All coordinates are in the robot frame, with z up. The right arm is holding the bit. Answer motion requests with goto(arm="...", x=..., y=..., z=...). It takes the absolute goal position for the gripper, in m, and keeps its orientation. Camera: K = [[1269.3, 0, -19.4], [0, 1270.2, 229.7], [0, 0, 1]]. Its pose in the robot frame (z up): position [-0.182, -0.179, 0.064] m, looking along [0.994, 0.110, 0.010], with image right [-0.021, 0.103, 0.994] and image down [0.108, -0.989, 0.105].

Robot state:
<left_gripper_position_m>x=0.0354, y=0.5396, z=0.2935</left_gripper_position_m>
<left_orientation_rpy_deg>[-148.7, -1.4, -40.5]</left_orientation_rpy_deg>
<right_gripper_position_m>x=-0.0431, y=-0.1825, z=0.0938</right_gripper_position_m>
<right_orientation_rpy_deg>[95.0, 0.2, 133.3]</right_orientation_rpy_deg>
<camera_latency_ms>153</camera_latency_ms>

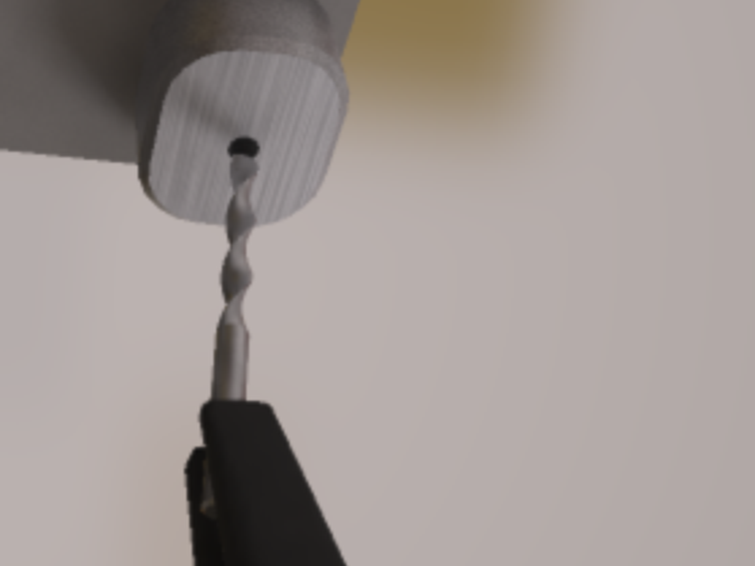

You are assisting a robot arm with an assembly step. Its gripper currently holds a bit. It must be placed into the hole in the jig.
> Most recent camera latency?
153 ms
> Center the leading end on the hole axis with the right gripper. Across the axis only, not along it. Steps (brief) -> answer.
Now at x=-0.0431, y=-0.1825, z=0.0938
Move by x=0.0001, y=-0.0001, z=0.0000
x: -0.0431 + 0.0001 = -0.0430
y: -0.1825 - 0.0001 = -0.1826
z: 0.0938 + 0.0000 = 0.0938
Final answer: goto(arm="right", x=-0.0430, y=-0.1826, z=0.0938)
